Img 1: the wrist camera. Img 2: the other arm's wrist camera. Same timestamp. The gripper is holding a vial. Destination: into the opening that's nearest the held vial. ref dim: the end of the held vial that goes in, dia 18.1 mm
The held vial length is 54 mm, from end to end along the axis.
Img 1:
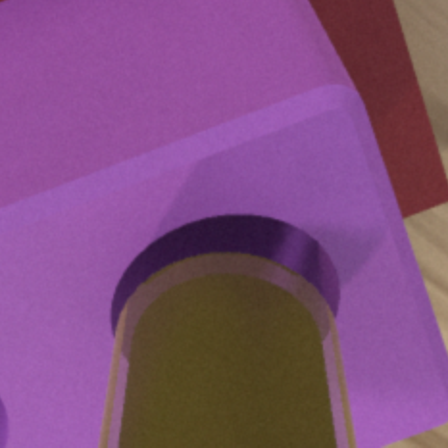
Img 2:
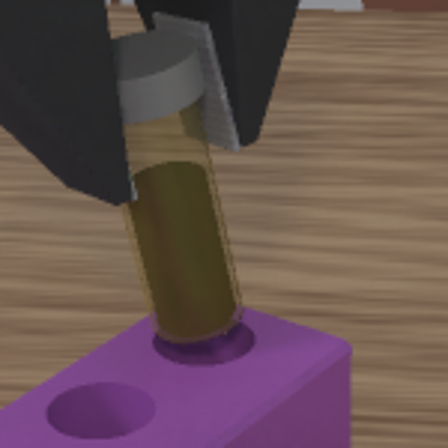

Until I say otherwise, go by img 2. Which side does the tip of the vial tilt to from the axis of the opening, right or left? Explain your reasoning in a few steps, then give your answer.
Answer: Tip at x=198, y=321
50 mm back along its center line: x=140, y=77
If it were straight, that would be at x=186, y=70
The difference has a component of 45.8 px left
At about 5.71 px/mm, that's 45.8 / 5.71 = 8.0 mm
Its rear end leans asin(8.0 / 50) = 9° that way, so its tip points right
=> right
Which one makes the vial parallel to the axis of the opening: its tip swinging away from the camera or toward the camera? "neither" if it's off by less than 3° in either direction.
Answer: neither
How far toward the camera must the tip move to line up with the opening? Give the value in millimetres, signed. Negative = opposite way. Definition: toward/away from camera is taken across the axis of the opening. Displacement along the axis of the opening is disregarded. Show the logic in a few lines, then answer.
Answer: Img 2: tip at x=198, y=321, opening at x=204, y=340
Img 1: tip at x=226, y=337, opening at x=226, y=308
Let g be the gap along the axis, d the offset away from img 2's camera, and s the offset to the right in img 2
s ≈ -0.9 mm
In img 2 it looks 3.6 mm out along the axis: 0.87 g + 0.49 d = 3.6
In img 1 it looks 2.2 mm out along the axis: 0.69 g - 0.54 d + 0.48 s = 2.2
Solving: g = 4.0 mm, d = 0.2 mm
=> 0.2
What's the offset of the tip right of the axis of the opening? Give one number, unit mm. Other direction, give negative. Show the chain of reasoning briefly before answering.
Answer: Tip at x=198, y=321, opening at x=204, y=340
Gap along the axis ≈ 4.0 mm
Pushed straight in, it lands at x=199, y=339
Its miss has a component of 4.6 px left
Scale that way ≈ 5.17 px/mm
Offset = 4.6 / 5.17 = 0.9 mm
=> -0.9
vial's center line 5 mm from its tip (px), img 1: x=226, y=382
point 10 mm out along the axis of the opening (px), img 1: x=246, y=402
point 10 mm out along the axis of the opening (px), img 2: x=202, y=294
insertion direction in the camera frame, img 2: [0.00, 0.82, 0.58]
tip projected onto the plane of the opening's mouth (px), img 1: x=219, y=303
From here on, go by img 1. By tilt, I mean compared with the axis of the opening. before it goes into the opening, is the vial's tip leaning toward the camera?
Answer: no
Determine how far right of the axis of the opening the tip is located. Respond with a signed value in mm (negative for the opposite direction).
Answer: -0.5
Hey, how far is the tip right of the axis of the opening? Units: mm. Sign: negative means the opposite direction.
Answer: -0.5
